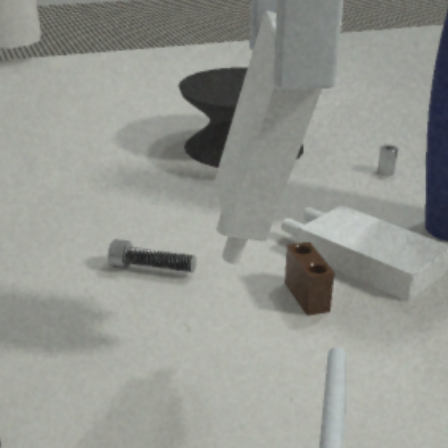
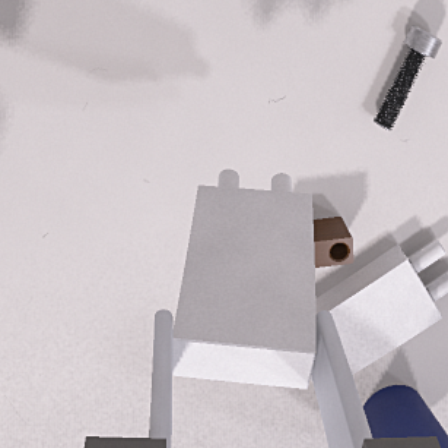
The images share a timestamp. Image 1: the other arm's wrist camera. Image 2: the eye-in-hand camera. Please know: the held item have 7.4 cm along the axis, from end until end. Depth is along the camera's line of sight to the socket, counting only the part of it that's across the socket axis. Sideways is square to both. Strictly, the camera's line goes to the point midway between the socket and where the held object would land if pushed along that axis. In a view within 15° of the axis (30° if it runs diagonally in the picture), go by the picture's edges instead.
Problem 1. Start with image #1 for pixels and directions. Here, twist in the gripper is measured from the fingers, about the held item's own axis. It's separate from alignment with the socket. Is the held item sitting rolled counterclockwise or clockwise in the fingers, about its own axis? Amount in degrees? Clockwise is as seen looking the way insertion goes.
counterclockwise, 1°
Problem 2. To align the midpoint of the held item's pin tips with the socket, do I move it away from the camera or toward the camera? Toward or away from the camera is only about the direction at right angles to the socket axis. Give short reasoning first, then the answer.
Image #1: tip at (227, 245), socket at (309, 258)
Image #2: tip at (255, 178), socket at (317, 254)
Let g be the gap along the axis, d the offset away from image #1's camera, and s the offset to the right in image #1
s ≈ -30.9 mm
In image #1 it looks 2.6 mm out along the axis: 0.87 g + 0.49 d + 0.03 s = 2.6
In image #2 it looks -8.8 mm across the axis (right is positive): 0.79 d - 0.62 s = -8.8
Solving: g = 24.0 mm, d = -35.4 mm
Final answer: away
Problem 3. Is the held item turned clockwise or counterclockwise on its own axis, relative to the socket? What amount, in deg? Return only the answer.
clockwise, 8°
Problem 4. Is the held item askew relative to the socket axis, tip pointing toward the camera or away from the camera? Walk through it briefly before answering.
If it were straight, the held item would be seen about 61° from end-on
It's seen about 57° from end-on
Its tail end leans 61 - 57 = 4° toward the camera, so its tip points away from the camera
Final answer: away
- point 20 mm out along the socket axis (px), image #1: (313, 213)
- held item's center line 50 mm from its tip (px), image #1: (270, 113)
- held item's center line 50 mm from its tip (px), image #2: (248, 292)
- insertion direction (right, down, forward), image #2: [0.15, -0.49, 0.86]
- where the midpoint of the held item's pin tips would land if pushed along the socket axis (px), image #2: (246, 153)
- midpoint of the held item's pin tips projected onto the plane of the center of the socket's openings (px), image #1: (227, 303)
